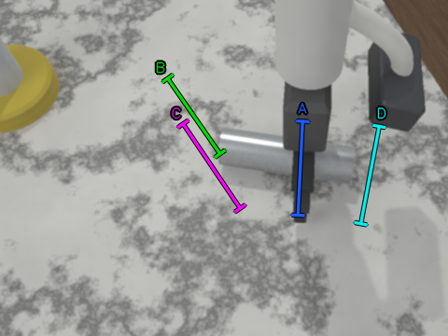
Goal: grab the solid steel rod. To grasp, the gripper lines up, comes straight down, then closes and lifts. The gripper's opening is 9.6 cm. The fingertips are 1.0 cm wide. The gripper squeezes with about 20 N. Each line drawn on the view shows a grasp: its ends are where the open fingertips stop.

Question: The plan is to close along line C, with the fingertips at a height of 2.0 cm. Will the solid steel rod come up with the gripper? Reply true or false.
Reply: false
